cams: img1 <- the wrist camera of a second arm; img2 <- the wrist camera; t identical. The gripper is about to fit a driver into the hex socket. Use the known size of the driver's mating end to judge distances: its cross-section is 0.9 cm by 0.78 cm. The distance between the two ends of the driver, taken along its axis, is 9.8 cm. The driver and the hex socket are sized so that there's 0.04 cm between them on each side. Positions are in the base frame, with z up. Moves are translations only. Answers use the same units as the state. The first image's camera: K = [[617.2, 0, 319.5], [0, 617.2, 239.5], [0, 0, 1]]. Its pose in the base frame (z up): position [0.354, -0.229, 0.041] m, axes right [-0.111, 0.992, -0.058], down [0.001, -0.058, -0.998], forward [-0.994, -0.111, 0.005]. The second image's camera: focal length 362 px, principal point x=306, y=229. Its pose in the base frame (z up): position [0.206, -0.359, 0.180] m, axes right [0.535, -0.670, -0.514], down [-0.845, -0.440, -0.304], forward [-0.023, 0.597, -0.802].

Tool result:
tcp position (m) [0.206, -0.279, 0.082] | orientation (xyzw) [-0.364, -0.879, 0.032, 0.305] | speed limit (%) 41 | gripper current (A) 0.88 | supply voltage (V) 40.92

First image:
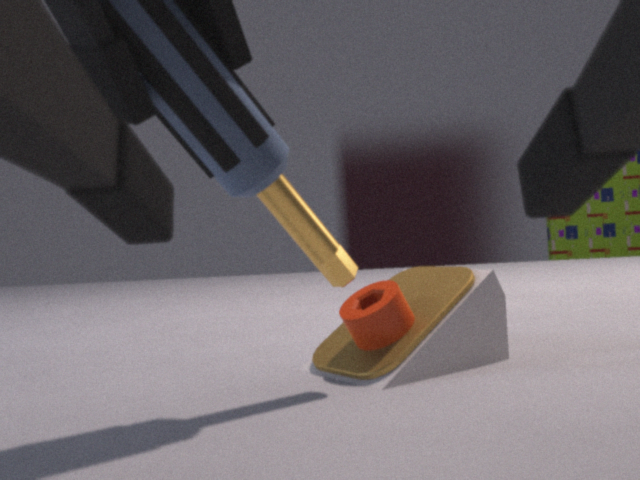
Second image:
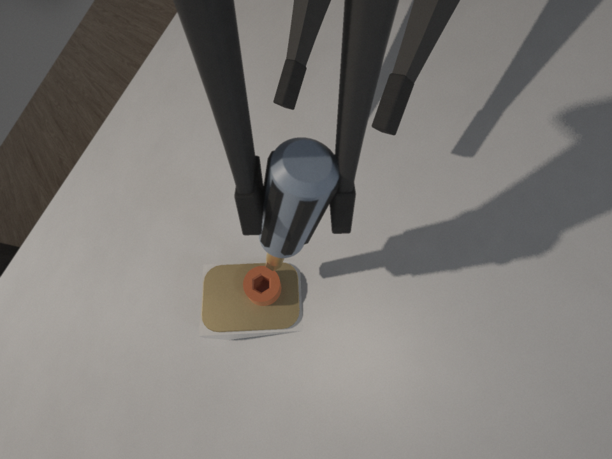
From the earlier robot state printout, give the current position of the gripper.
[0.206, -0.279, 0.082]

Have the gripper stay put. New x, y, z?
[0.206, -0.279, 0.082]
